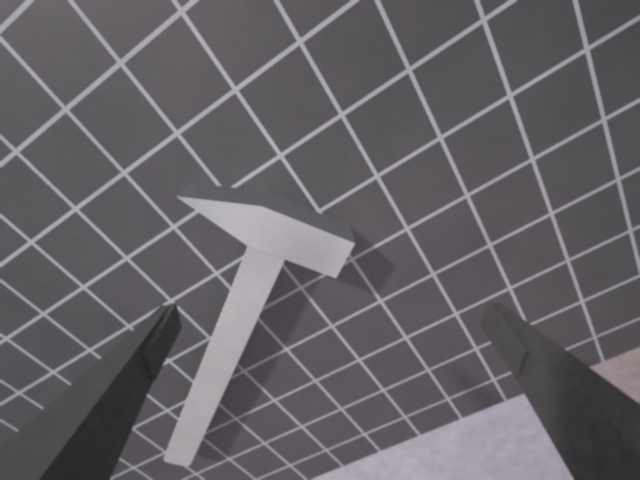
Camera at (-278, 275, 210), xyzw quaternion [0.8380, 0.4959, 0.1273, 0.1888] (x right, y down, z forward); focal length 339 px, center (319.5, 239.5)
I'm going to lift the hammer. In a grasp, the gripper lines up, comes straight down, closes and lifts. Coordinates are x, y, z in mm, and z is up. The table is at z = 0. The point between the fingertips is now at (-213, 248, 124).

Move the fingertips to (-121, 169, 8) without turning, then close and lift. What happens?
A finger hits the hammer on the way in.

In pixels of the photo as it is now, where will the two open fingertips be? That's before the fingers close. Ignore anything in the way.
(226, 342) and (350, 341)

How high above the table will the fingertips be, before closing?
8 mm

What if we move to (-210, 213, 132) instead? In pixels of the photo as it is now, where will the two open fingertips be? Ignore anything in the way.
(90, 382) and (394, 379)

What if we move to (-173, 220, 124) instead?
(189, 417) and (442, 414)

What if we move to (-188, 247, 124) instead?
(225, 367) and (500, 364)

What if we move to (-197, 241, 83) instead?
(223, 287) and (437, 287)

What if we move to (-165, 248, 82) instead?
(274, 329) and (472, 328)

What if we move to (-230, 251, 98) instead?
(181, 234) and (445, 234)

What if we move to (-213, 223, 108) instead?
(141, 313) and (399, 312)

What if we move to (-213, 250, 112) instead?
(195, 291) and (472, 290)
